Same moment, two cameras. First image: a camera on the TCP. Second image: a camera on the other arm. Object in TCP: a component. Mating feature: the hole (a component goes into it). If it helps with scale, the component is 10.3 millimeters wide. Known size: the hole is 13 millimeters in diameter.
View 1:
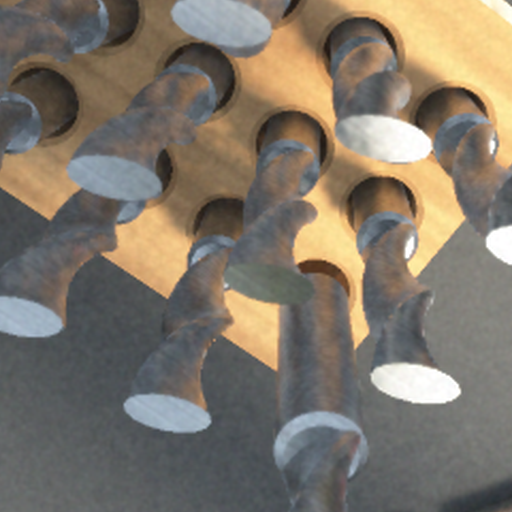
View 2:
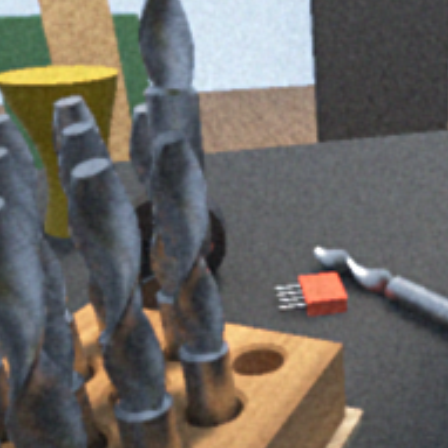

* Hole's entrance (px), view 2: [257, 358]
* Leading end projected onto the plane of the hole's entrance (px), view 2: [206, 367]
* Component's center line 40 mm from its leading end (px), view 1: [322, 480]
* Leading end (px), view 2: [188, 254]
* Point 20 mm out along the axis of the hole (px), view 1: [313, 343]
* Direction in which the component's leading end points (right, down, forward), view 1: [0.00, -0.34, 0.94]
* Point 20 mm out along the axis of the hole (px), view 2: [249, 287]
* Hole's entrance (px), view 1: [315, 293]
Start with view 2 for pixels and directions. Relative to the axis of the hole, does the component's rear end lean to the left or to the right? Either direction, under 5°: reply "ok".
ok
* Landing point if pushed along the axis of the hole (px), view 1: [316, 231]
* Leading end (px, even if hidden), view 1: [313, 301]
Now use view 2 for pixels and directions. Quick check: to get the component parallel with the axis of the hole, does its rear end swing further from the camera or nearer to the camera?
Nearer
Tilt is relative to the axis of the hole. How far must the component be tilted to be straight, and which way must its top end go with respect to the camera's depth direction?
2.2 degrees, top end toward the camera
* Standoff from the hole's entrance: 30.2 mm
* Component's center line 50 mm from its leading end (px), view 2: [163, 12]
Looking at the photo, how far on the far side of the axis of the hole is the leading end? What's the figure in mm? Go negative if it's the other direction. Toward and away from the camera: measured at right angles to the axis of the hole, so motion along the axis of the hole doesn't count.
-0.2
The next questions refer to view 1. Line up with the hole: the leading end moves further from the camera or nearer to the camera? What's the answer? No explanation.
Further
